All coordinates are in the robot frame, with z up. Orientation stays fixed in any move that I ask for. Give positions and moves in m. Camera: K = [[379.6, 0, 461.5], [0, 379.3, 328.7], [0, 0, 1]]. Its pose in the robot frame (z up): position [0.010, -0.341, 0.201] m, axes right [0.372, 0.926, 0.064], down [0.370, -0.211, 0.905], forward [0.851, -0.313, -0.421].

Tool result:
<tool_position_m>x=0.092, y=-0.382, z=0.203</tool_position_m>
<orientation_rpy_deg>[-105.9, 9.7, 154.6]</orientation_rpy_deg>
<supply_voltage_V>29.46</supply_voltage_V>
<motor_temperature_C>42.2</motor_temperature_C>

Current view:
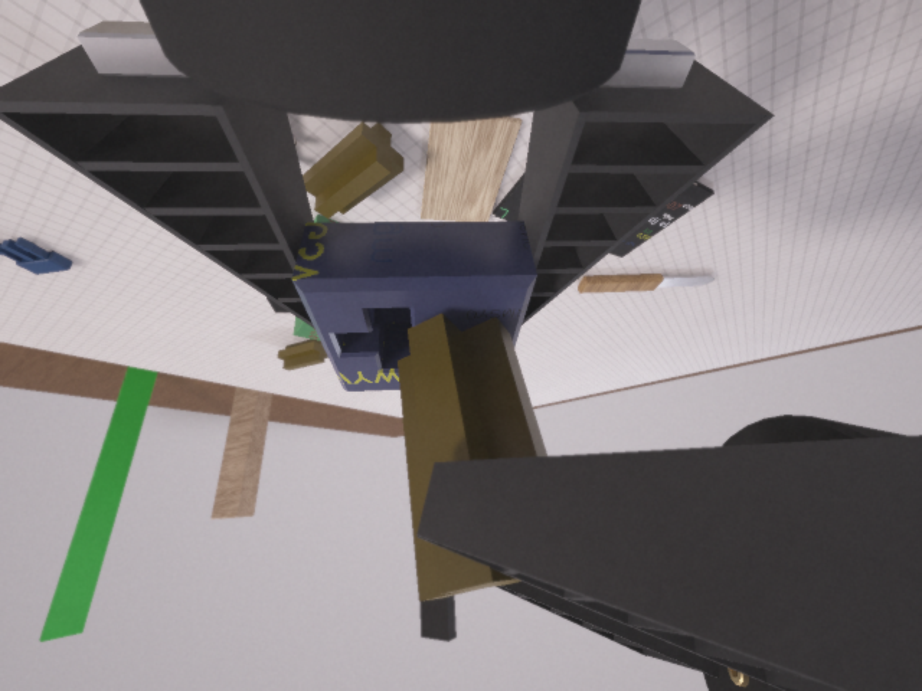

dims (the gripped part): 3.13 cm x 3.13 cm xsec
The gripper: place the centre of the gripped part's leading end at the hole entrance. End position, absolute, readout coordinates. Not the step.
x=0.086, y=-0.398, z=0.201

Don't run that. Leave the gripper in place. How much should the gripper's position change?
x=0.000, y=0.000, z=0.000
